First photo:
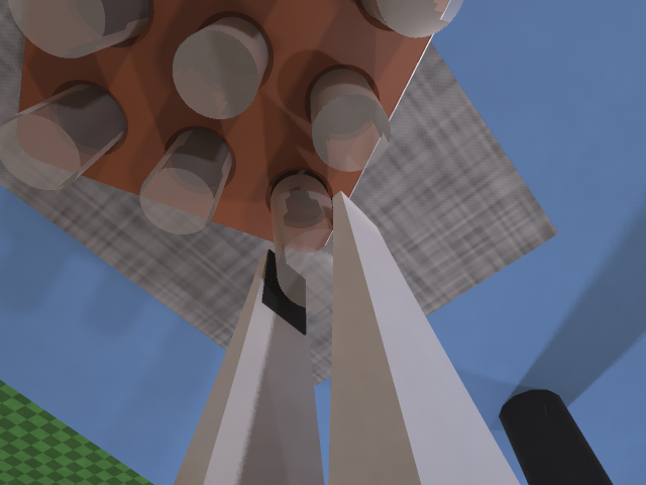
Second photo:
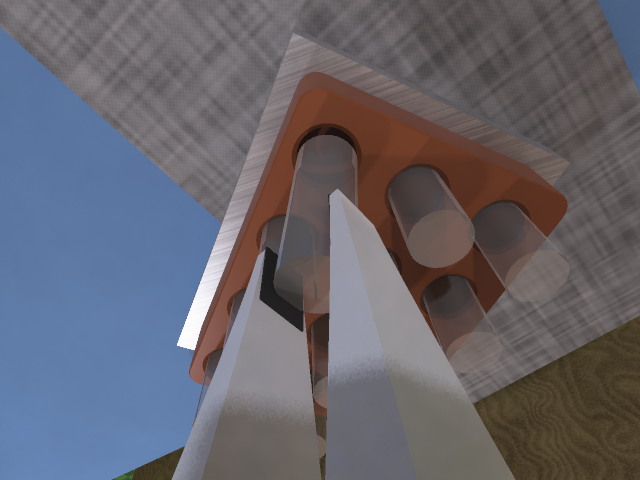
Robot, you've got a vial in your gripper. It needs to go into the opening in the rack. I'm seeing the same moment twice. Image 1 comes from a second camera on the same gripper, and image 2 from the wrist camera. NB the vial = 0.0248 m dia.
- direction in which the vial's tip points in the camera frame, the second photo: [0.06, -0.65, 0.76]
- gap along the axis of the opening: 3.6 mm
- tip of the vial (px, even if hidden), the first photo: x=299, y=202
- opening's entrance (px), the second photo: x=326, y=158
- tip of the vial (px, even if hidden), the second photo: x=327, y=161
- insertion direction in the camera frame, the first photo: [-0.04, -0.51, 0.86]
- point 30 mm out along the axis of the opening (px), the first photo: x=299, y=233
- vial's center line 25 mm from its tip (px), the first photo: x=305, y=220
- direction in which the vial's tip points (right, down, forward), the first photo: [-0.13, -0.35, 0.93]
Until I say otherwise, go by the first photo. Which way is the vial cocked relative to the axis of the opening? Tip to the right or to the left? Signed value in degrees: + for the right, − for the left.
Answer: -5
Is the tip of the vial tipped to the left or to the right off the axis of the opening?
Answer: left
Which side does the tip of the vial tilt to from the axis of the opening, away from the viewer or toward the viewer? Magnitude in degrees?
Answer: 10° away
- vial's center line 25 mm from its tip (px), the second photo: x=324, y=196
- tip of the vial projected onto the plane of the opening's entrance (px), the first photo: x=299, y=198
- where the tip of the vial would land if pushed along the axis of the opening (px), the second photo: x=326, y=158
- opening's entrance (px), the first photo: x=299, y=198
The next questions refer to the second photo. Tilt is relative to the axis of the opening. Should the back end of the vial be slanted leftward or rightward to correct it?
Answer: It should be slanted rightward.
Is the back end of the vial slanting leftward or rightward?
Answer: It slants leftward.
